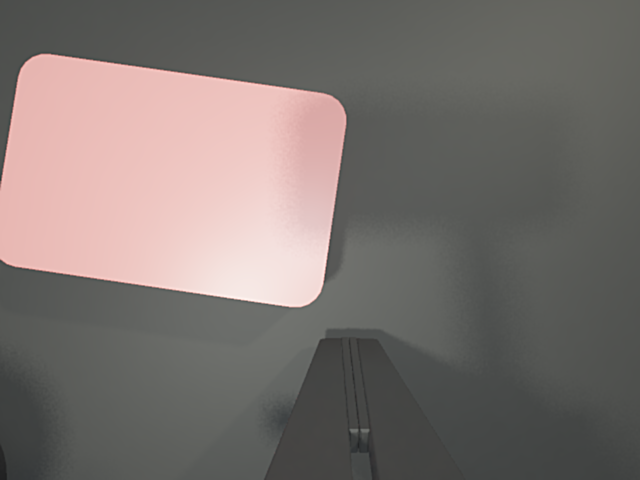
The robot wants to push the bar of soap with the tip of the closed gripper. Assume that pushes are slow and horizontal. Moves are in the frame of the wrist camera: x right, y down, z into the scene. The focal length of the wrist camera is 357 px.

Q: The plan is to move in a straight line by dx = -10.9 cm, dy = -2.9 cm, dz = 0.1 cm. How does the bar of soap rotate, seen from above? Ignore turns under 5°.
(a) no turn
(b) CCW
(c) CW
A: a

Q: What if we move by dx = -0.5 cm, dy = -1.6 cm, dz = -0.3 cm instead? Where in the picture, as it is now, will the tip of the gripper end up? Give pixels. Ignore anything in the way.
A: (334, 299)
